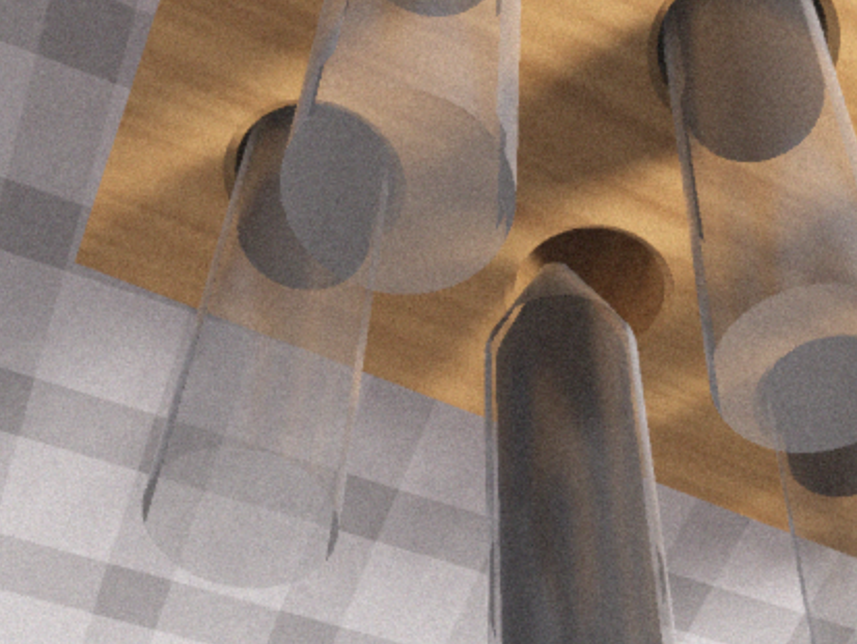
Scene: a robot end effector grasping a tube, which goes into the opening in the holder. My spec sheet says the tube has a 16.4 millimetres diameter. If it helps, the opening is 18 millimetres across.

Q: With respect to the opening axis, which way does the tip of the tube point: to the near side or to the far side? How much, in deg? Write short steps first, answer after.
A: Tip at [554, 277]
50 mm back along its center line: [578, 604]
If it were straight, that would be at [558, 597]
The difference has a component of 7.9 px to the far side
At about 7.78 px/mm, that's 7.9 / 7.78 = 1.0 mm
Its back end leans asin(1.0 / 50) = 1° that way, so its tip points to the near side
Final answer: 1° to the near side
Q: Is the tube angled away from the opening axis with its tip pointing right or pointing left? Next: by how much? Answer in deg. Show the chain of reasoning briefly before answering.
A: Tip at [554, 277]
50 mm back along its center line: [578, 604]
If it were straight, that would be at [558, 597]
The difference has a component of 19.8 px right
At about 11.27 px/mm, that's 19.8 / 11.27 = 1.8 mm
Its back end leans asin(1.8 / 50) = 2° that way, so its tip points left
Final answer: 2° left
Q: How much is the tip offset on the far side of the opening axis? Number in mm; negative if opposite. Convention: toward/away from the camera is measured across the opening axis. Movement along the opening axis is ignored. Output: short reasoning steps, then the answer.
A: Tip at [554, 277], opening at [590, 297]
Gap along the axis ≈ 5.0 mm
Pushed straight in, it lands at [554, 253]
Its miss has a component of 45.4 px to the near side
Scale that way ≈ 7.17 px/mm
Offset = 45.4 / 7.17 = 6.3 mm
Final answer: -6.3
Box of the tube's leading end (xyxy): [537, 262, 572, 292]
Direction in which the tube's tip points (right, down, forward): [-0.05, -0.70, 0.71]
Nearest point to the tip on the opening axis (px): [591, 322]
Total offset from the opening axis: 7.5 mm
